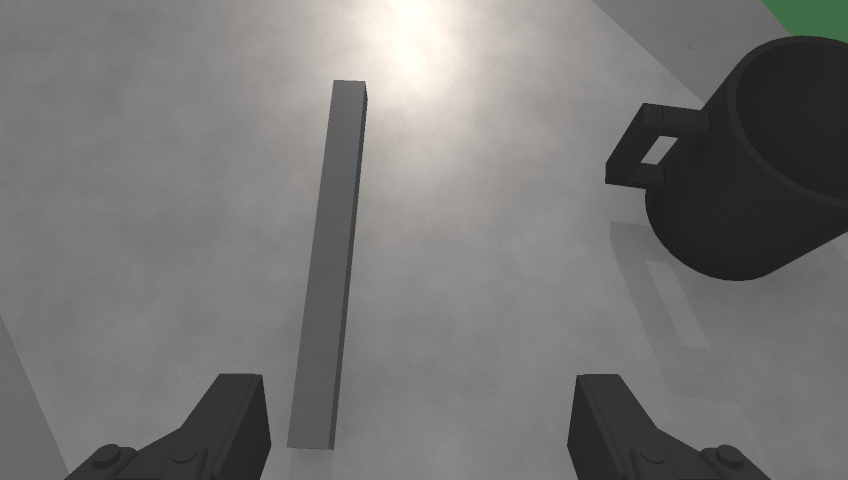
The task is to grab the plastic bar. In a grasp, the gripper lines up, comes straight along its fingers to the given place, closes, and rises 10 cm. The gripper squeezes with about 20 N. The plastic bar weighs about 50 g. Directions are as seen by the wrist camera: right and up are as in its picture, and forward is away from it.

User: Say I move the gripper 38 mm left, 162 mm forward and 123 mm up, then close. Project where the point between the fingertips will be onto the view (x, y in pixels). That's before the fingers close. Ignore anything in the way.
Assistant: (354, 94)

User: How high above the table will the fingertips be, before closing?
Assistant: 15 mm

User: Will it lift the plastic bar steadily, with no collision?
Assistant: Yes
